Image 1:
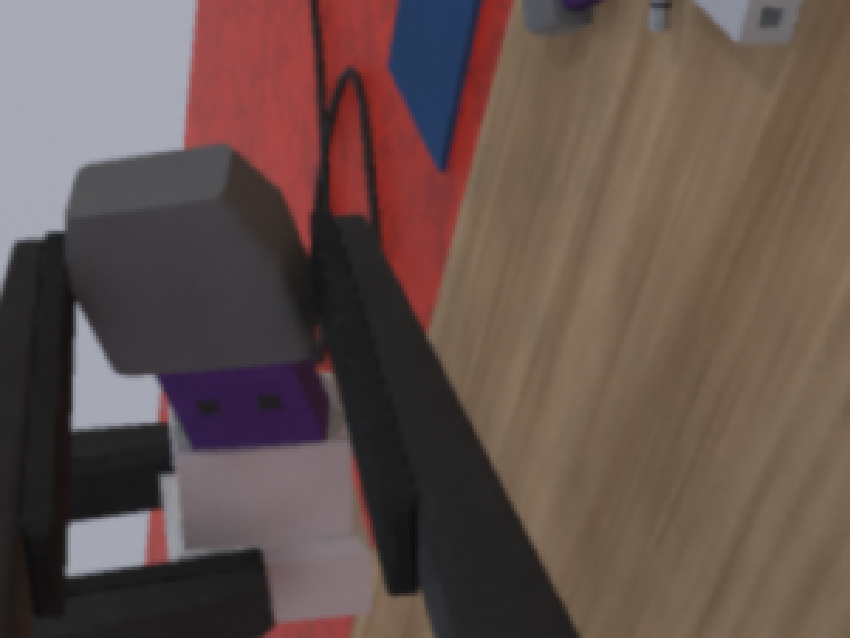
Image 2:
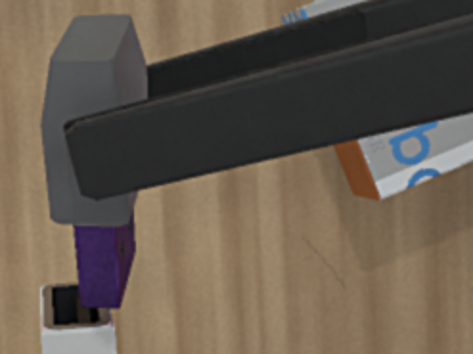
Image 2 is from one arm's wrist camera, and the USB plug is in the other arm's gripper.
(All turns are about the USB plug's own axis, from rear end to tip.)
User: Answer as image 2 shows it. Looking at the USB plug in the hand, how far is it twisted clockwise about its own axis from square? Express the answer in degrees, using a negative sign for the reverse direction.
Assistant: 13

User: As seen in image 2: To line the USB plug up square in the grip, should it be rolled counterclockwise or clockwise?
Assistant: Counterclockwise

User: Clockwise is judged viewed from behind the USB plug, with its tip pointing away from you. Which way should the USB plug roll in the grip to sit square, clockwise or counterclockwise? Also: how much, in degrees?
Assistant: Counterclockwise, 13 degrees
